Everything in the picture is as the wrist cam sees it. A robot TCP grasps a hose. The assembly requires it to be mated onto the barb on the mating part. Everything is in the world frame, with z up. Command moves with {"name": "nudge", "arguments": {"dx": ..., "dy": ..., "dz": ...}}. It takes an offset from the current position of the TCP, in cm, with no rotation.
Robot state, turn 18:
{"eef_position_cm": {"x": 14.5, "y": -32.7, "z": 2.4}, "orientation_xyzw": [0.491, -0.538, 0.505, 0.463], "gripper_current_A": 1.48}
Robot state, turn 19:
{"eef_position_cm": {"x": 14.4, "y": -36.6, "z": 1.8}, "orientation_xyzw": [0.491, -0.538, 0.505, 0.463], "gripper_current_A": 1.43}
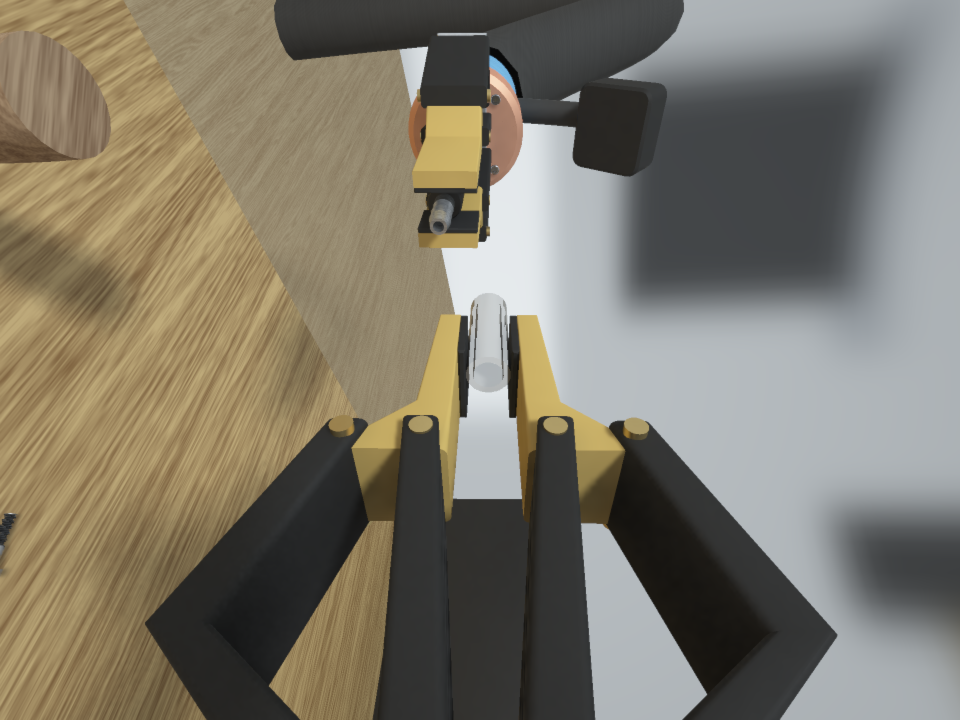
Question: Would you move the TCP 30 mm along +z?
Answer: {"name": "nudge", "arguments": {"dx": 0.0, "dy": 0.0, "dz": 3.0}}

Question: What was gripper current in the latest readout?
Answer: 1.43 A
